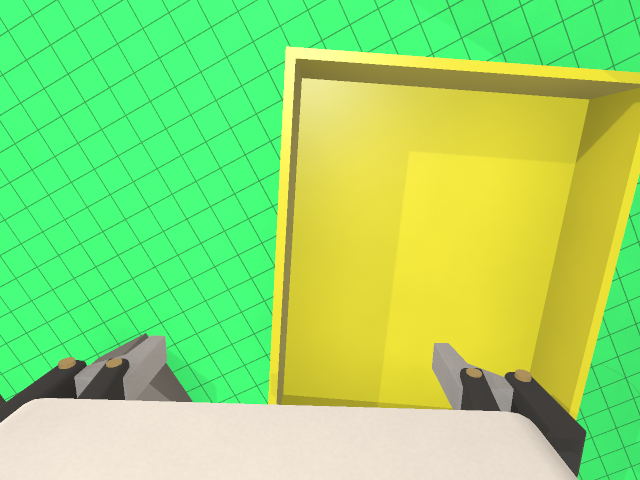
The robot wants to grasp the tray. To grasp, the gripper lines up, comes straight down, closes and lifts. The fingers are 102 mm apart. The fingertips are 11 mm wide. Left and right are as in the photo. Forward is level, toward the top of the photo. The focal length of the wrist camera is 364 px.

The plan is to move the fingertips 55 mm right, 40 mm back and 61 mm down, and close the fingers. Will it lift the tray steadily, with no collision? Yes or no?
No

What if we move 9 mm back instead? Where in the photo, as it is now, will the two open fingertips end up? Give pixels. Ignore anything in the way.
(168, 368) and (431, 376)
